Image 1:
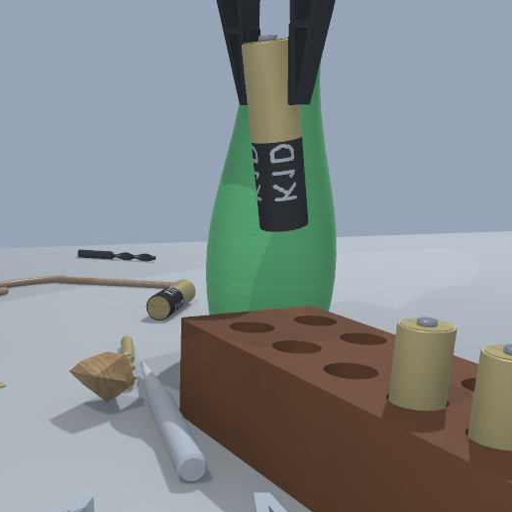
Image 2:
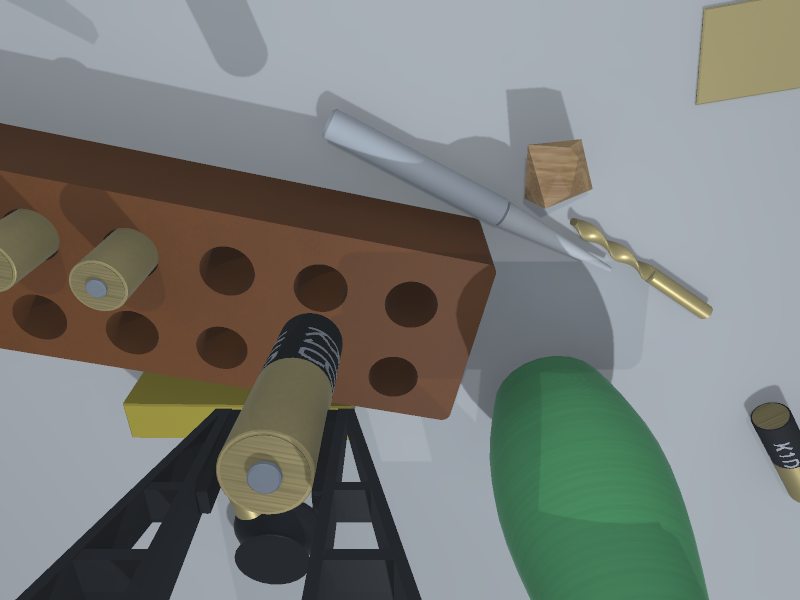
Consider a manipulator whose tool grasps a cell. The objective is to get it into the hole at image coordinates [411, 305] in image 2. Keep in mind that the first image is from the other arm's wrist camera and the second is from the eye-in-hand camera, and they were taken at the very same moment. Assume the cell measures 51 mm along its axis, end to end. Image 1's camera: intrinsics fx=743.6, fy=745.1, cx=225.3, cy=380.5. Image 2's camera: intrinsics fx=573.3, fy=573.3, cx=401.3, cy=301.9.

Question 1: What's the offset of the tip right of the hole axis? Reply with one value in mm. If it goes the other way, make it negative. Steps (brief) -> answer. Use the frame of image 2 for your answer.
Tip at x=311, y=342, hole at x=411, y=305
Gap along the axis ≈ 37.0 mm
Pushed straight in, it lands at x=329, y=269
Its miss has a component of 85.1 px left
Scale that way ≈ 3.48 px/mm
Offset = 85.1 / 3.48 = 24.5 mm
So: -24.5

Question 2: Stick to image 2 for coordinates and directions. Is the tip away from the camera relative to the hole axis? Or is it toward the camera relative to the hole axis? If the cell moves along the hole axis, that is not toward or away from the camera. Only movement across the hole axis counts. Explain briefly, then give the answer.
Image 2: tip at x=311, y=342, hole at x=411, y=305
Image 1: tip at x=284, y=226, hole at x=251, y=327
Let g be the gap along the axis, d the offset away from image 2's camera, and s the offset to the right in image 2
s ≈ -24.4 mm
In image 2 it looks 7.7 mm out along the axis: 0.5 g + 0.86 d + 0.13 s = 7.7
In image 1 it looks 30.0 mm out along the axis: 0.97 g + 0.15 d + 0.19 s = 30.0
Solving: g = 37.1 mm, d = -8.9 mm
So: toward

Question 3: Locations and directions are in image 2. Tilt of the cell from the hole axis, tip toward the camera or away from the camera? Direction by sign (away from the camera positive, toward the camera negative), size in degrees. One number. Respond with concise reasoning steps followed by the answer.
Tip at x=311, y=342
50 mm back along its center line: x=265, y=474
If it were straight, that would be at x=265, y=526
The difference has a component of 46.2 px toward the camera
At about 4.73 px/mm, that's 46.2 / 4.73 = 9.8 mm
Its rear end leans asin(9.8 / 50) = 11° that way, so its tip points away from the camera
So: 11
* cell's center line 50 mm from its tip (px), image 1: x=267, y=40
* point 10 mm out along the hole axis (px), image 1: x=253, y=298
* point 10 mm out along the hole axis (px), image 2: x=411, y=323
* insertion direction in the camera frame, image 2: [0.00, -0.49, 0.87]
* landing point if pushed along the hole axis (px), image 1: x=276, y=347
